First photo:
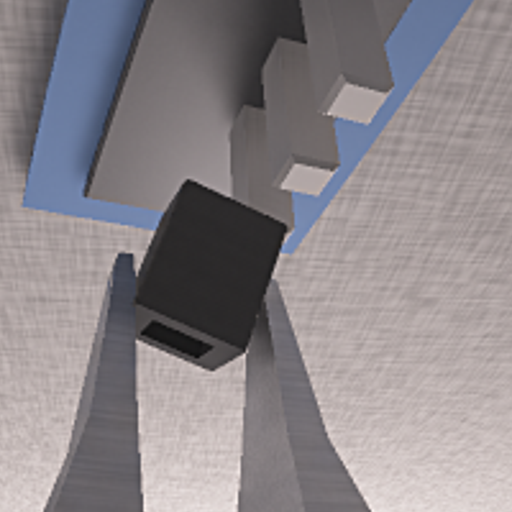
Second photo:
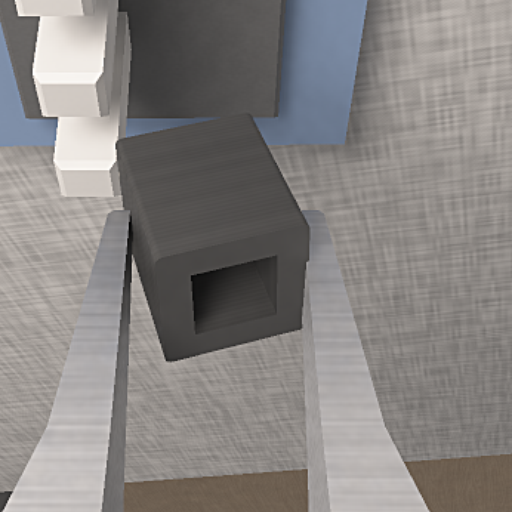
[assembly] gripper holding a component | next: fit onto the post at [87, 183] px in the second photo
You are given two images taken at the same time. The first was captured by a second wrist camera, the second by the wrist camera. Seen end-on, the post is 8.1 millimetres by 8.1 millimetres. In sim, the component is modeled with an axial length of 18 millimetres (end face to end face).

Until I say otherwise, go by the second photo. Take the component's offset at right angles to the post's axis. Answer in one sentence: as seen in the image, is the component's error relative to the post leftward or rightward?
Its error is rightward.

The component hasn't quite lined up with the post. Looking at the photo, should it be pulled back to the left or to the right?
It should be pulled back to the left.

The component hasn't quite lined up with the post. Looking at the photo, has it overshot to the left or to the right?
It has overshot to the right.

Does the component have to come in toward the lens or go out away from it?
out

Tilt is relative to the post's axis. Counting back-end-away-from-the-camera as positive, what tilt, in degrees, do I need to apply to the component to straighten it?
16 degrees

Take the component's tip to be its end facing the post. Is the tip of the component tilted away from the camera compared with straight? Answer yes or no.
yes

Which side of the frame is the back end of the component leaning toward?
Right

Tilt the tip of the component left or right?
Right
